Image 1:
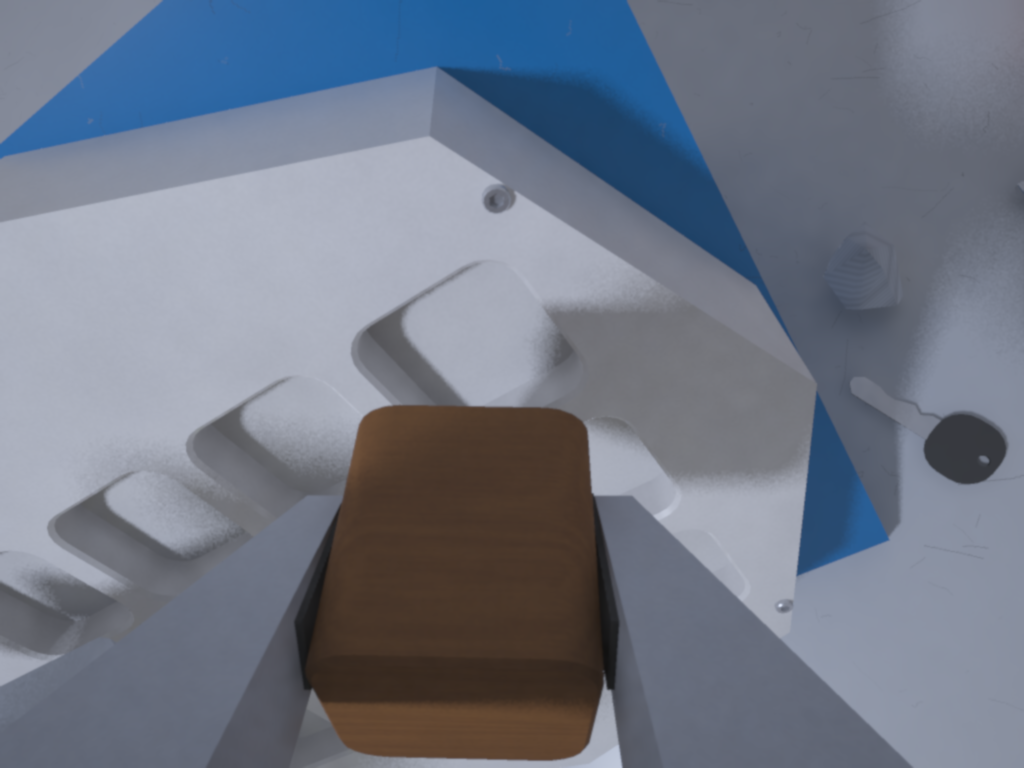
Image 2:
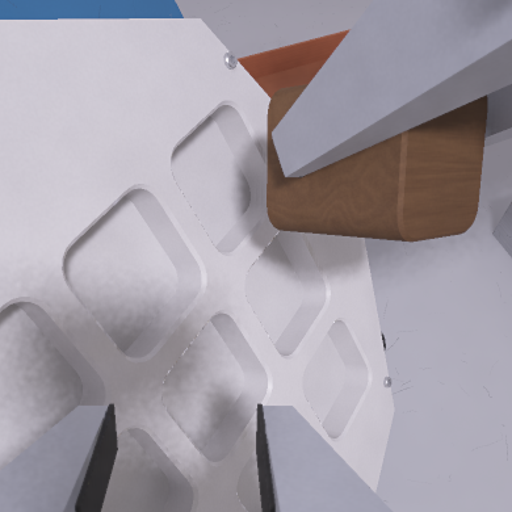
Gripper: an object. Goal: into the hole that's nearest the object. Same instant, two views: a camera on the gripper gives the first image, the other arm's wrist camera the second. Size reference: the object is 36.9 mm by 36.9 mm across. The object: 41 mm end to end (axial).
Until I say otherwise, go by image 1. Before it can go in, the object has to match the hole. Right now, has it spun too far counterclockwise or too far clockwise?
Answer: clockwise

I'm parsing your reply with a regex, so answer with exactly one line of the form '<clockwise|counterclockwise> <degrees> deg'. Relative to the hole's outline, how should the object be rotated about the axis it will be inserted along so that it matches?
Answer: counterclockwise 33 deg

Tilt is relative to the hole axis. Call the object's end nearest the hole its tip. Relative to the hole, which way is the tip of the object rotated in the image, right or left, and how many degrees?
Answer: Right, 4 degrees

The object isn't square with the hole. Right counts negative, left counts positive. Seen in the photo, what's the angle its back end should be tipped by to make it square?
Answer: -4°

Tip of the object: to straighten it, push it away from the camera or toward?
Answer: Away

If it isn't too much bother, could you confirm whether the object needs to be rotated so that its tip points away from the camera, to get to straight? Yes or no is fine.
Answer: Yes
